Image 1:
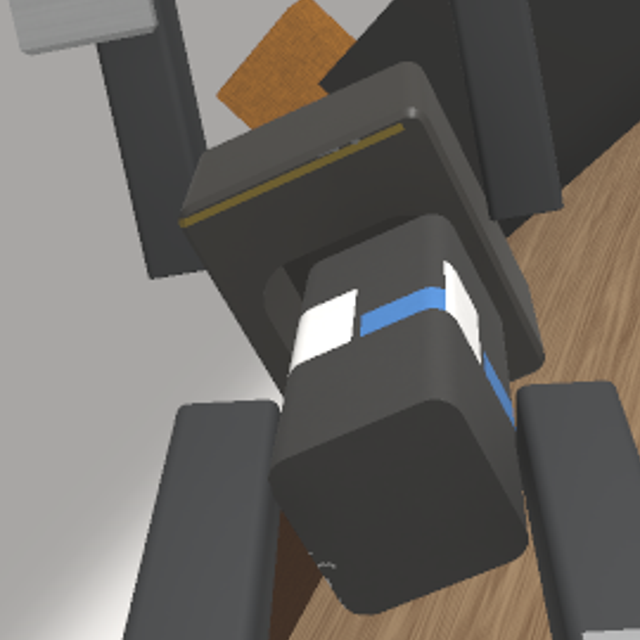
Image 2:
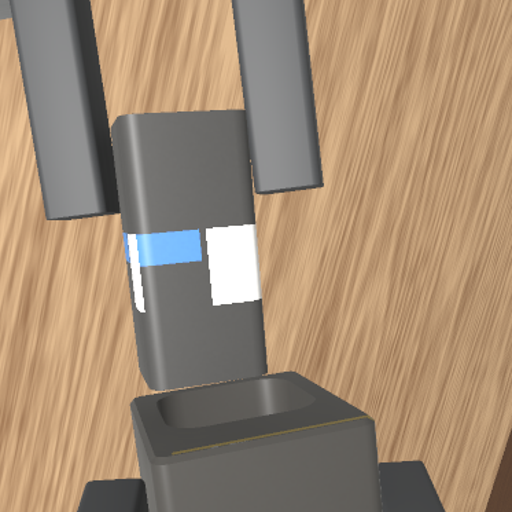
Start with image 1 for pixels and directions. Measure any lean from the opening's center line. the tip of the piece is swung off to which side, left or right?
right
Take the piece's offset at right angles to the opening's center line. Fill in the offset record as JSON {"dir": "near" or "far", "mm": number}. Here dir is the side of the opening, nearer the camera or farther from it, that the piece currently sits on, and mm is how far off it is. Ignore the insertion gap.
{"dir": "near", "mm": 8}
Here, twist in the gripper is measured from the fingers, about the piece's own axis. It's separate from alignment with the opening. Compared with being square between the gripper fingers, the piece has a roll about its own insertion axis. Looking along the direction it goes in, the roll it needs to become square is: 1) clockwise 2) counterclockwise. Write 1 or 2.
1
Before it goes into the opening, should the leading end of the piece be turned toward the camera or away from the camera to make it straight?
toward
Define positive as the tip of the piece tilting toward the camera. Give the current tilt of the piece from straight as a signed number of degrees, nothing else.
-2
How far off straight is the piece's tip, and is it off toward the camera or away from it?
2°, away from the camera
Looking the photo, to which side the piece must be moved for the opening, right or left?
Left
